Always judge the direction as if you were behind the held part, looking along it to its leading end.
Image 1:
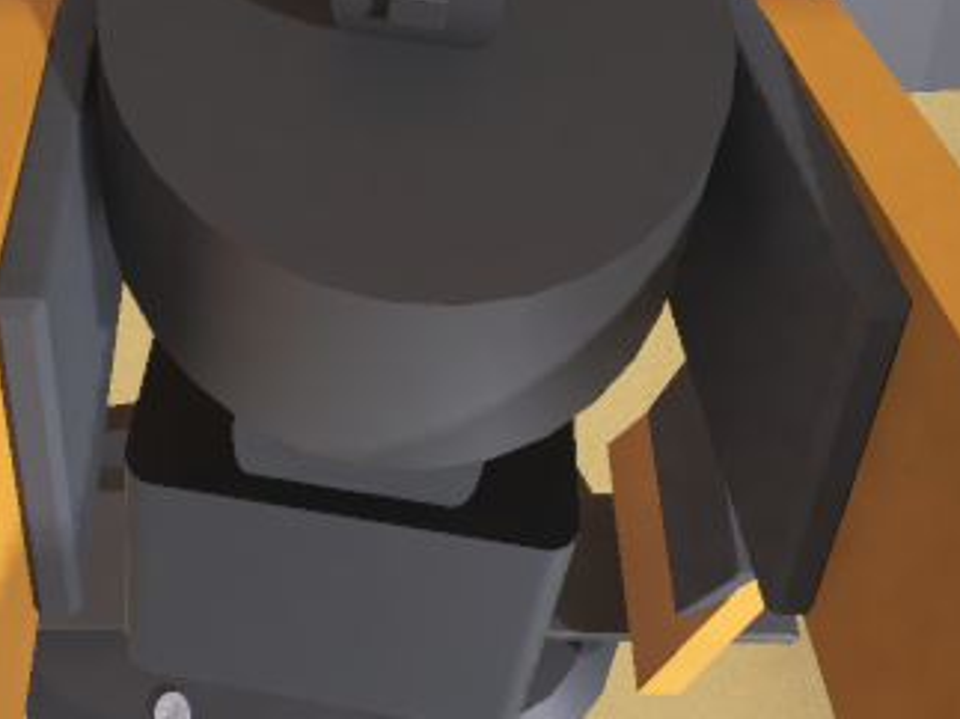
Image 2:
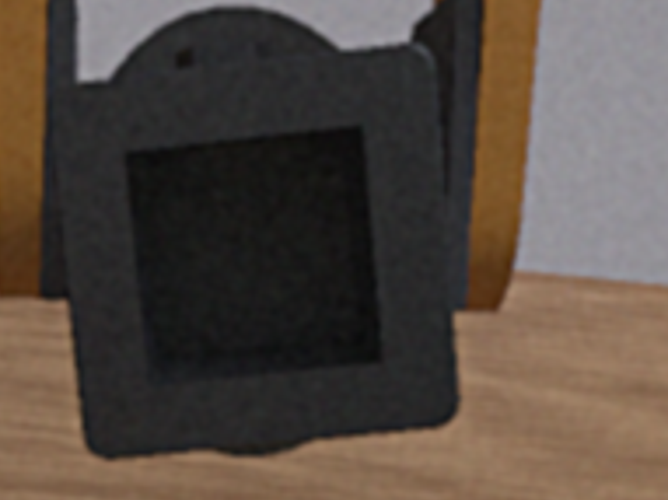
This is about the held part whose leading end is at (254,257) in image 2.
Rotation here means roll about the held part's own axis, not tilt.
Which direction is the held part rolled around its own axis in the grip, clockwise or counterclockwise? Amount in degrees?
Clockwise, 8.0°
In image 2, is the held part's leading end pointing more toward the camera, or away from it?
Toward
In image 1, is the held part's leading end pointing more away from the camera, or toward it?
Away
